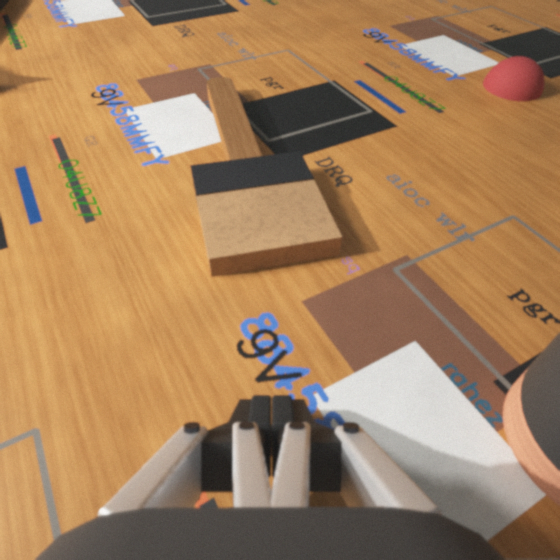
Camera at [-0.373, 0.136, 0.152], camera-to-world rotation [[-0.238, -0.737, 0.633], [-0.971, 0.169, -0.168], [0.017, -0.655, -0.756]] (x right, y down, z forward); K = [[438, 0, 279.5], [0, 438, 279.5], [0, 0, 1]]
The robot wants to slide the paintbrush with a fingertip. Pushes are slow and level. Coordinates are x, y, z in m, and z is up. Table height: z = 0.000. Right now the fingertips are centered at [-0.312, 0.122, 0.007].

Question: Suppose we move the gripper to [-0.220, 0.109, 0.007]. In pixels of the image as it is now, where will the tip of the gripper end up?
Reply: [254, 234]

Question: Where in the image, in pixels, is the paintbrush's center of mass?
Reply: [249, 174]

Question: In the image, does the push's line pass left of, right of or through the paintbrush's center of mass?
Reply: Through it

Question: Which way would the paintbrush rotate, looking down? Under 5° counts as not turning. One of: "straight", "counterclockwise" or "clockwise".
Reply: straight

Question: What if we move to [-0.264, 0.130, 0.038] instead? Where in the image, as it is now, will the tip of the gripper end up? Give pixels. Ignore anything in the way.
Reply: [217, 261]

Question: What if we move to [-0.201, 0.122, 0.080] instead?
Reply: [206, 64]
